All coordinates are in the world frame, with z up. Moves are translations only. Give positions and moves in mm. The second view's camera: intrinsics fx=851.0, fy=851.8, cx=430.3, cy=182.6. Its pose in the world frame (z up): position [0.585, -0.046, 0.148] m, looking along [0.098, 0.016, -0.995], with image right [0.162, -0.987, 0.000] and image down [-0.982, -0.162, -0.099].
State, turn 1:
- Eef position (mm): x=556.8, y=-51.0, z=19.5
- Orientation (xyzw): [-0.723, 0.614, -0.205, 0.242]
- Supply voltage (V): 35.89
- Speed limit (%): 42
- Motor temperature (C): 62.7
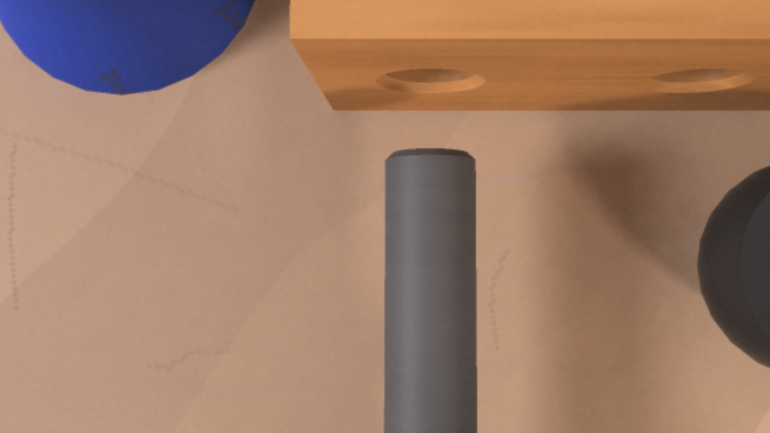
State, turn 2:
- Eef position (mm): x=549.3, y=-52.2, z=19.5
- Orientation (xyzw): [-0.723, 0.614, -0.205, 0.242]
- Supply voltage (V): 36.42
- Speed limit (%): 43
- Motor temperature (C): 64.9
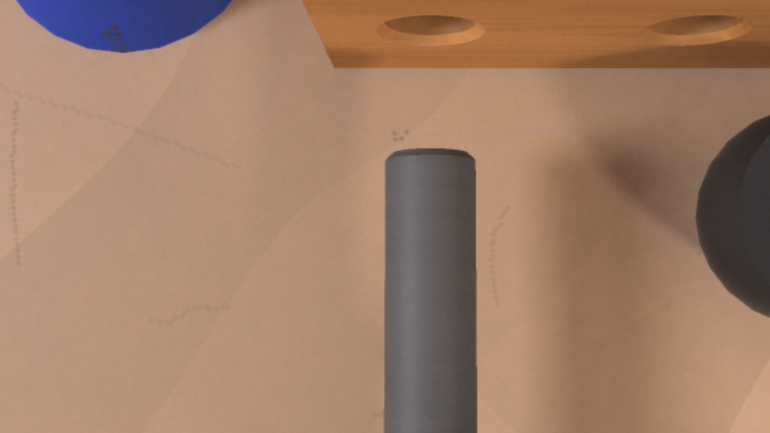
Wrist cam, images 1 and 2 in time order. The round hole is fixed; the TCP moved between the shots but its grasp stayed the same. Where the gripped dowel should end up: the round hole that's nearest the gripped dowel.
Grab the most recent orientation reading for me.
[-0.723, 0.614, -0.205, 0.242]
